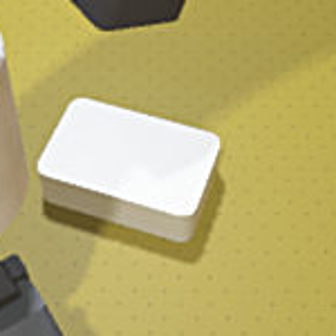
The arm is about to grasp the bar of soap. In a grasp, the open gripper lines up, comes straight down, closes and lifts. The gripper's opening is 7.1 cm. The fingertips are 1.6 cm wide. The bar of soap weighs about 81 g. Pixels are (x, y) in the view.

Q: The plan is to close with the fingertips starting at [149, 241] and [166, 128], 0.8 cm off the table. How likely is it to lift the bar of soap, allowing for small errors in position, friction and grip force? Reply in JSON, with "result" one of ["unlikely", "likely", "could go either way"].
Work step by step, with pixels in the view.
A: Way in: clear.
The fingers overlap it by 1.6 cm from their tips.
Width at the pads: 5.7 cm
Once gripped, the pads press on it about 10° from head-on.
Weight: about 81 g
Center of mass: [130, 168], 1.6 cm horizontally from the middle of where it's gripped
The pads can hold that.
Answer: {"result": "likely"}
